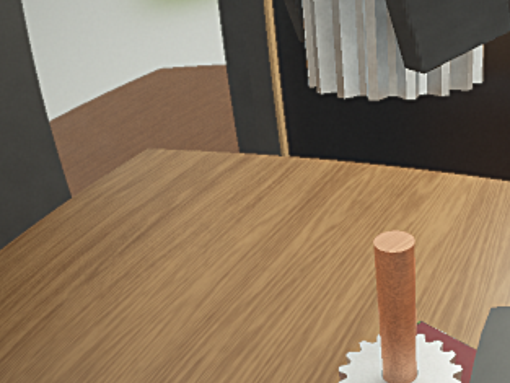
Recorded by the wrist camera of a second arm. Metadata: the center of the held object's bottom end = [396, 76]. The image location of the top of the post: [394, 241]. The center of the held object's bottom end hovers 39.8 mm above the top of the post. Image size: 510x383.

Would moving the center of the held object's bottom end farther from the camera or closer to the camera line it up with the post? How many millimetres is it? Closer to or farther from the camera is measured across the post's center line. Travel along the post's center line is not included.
1.5 mm closer
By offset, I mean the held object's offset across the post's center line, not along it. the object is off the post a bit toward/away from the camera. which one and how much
away, 1.5 mm
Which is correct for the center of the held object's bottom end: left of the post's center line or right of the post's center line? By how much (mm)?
1.7 mm right
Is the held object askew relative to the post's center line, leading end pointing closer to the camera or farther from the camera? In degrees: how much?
0°
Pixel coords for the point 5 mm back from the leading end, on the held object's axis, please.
[395, 53]
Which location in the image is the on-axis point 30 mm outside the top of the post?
[389, 122]
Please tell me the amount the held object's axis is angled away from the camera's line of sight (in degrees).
76
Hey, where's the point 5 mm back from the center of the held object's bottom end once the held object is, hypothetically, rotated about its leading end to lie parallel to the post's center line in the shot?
[395, 53]
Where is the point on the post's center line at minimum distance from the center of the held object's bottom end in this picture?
[388, 78]
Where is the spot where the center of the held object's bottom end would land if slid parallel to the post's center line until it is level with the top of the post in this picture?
[400, 237]
